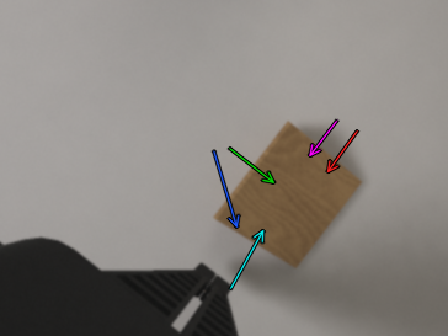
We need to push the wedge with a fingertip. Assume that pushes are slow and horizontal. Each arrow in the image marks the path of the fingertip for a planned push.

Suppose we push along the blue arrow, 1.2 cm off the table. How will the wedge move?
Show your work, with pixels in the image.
The push goes from [214, 151] to [236, 226].
In the image, it goes mostly down.
The center of mass is at [282, 189].
The push's line passes left of the center of mass.
Pushing down, left of the center of mass, turns it counterclockwise.
Answer: It slides, and turns counterclockwise by about 30° (seen from above).
